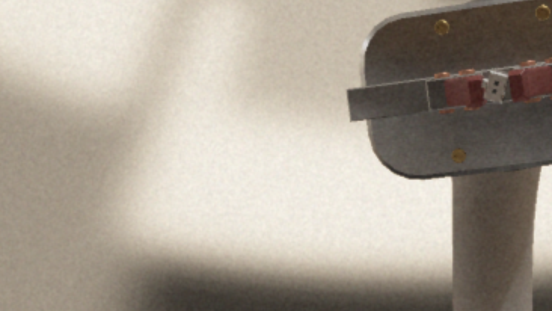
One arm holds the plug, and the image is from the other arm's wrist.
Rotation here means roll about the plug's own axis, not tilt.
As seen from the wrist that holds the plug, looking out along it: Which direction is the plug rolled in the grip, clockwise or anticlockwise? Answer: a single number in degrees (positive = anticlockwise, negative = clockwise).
22.5
